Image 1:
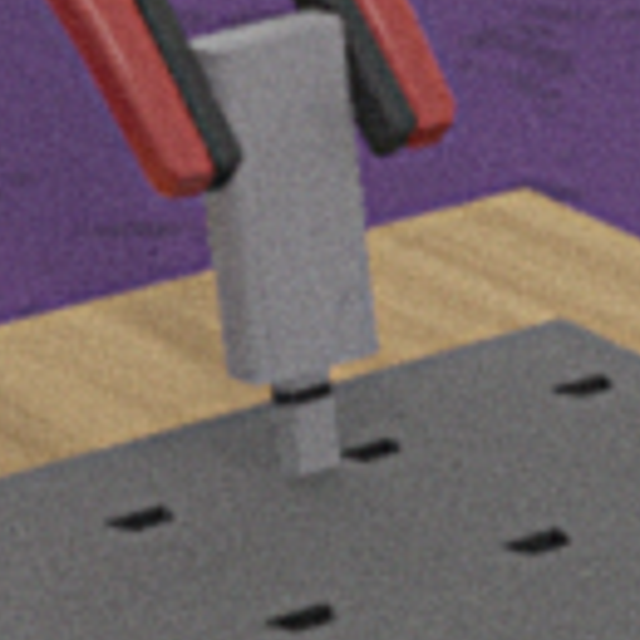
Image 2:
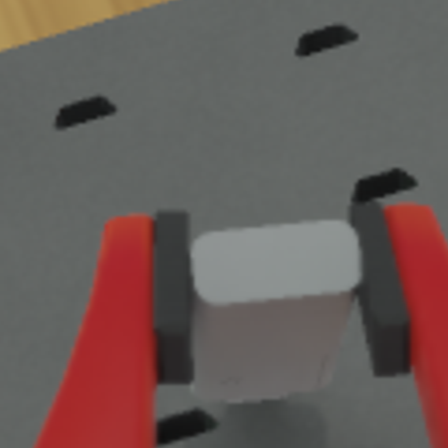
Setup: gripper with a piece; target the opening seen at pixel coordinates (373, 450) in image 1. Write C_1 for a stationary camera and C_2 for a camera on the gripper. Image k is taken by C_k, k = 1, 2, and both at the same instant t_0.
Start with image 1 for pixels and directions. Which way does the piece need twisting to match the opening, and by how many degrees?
Counterclockwise, 10°
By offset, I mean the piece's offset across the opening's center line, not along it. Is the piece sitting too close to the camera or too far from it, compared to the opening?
Too close
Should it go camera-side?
No.
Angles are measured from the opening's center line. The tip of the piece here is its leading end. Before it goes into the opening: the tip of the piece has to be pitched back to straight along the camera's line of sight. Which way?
Away from the lens
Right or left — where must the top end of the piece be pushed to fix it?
It must be pushed to the right.
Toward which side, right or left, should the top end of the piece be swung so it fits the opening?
right
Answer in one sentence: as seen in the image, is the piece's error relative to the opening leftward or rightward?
Its error is leftward.
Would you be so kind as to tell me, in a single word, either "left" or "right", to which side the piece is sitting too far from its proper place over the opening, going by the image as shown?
left
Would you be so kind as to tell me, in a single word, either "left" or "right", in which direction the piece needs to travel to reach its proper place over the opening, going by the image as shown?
right
